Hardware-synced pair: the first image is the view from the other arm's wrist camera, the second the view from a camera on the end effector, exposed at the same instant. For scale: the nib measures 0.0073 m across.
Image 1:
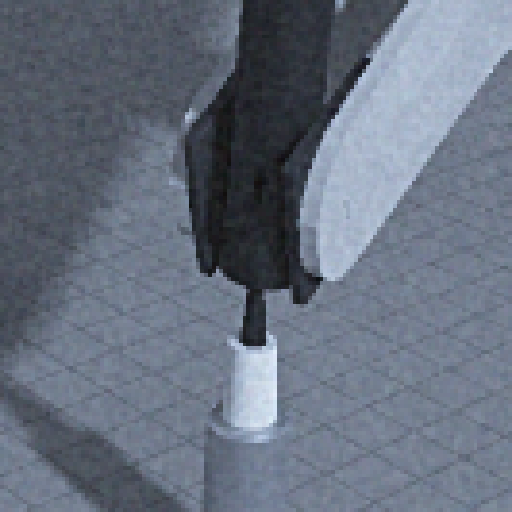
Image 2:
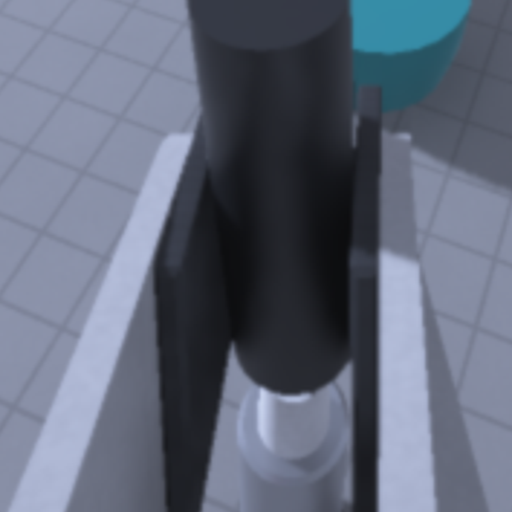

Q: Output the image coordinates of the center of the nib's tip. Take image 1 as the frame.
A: (255, 291)
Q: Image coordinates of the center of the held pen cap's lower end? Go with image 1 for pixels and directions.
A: (262, 269)
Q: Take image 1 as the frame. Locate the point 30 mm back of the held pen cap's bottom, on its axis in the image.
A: (282, 57)
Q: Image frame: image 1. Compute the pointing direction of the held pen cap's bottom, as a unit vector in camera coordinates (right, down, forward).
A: [-0.06, 0.89, 0.45]
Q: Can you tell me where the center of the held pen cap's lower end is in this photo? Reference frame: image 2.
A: (296, 330)
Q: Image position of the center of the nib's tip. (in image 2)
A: (296, 325)
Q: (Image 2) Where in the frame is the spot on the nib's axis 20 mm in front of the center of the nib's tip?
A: (299, 201)
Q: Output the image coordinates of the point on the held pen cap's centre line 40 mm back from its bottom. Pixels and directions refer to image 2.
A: (271, 20)
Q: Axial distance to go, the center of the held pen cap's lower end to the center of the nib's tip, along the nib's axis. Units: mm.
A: 2.4 mm
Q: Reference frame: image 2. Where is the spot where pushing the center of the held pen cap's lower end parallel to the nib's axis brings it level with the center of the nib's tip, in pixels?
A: (295, 344)
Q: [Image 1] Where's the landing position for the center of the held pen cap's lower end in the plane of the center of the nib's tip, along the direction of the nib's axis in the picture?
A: (261, 286)
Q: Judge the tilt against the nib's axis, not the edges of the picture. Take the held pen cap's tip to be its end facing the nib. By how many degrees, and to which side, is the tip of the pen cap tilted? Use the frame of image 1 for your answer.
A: 2° to the left
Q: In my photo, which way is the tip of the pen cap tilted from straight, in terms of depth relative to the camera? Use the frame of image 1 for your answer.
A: Away from the camera
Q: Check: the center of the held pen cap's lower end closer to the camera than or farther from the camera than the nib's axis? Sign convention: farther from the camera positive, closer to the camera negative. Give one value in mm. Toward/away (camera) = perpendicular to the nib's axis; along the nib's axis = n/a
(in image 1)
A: +1.5
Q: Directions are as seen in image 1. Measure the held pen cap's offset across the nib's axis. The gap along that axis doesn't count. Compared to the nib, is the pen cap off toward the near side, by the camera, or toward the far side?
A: Toward the far side, 1.5 mm.
